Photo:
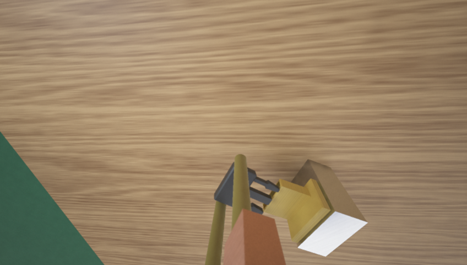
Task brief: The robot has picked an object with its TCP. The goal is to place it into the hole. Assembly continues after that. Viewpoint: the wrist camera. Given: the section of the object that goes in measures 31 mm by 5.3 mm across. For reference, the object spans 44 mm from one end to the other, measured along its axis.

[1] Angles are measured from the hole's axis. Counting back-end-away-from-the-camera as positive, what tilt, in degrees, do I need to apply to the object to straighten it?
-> 8.9 degrees

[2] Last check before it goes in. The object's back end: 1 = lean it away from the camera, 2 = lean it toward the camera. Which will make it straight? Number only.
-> 1

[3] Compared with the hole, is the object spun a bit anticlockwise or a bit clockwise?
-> anticlockwise

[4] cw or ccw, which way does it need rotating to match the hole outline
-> cw

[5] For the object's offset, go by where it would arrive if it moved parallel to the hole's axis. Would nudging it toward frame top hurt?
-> No

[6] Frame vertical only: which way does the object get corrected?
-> Toward the top

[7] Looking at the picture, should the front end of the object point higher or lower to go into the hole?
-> higher

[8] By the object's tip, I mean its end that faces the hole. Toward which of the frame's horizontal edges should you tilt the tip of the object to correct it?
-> Toward the top edge

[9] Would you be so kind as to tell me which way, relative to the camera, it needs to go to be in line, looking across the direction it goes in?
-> Away from the camera

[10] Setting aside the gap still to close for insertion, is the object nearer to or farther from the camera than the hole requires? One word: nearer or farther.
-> nearer
